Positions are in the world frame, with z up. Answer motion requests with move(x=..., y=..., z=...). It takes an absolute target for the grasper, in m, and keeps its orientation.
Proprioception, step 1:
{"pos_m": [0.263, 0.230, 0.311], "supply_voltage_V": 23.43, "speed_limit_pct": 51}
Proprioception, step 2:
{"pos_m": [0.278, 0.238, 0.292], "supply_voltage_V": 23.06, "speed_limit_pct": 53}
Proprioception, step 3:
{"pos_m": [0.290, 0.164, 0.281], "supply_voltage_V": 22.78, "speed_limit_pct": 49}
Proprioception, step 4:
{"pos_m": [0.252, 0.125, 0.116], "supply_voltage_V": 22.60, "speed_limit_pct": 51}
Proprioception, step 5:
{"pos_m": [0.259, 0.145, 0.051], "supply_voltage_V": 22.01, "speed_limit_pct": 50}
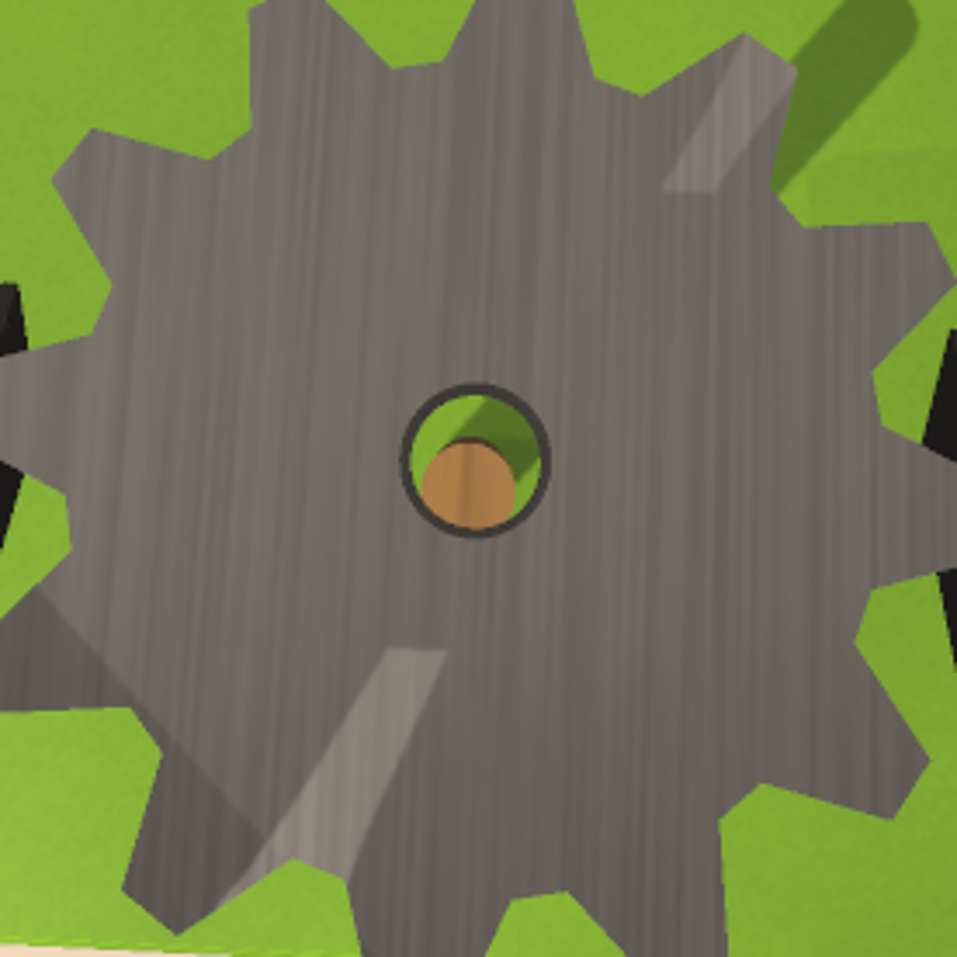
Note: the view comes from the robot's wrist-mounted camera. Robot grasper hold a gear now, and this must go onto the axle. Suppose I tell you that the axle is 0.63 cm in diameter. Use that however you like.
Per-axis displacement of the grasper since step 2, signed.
[-0.019, -0.093, -0.241]
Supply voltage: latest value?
22.01 V
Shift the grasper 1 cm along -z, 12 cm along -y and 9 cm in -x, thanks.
move(x=0.169, y=0.025, z=0.041)
